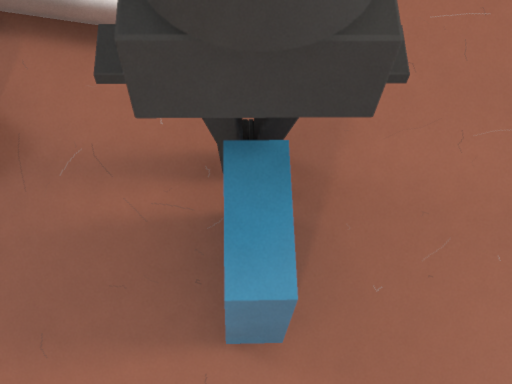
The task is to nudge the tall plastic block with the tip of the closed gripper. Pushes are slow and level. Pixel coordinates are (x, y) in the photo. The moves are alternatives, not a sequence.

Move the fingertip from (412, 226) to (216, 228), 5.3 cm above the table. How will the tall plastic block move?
It starts to tip over.

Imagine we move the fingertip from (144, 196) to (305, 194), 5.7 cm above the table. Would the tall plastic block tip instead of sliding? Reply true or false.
true
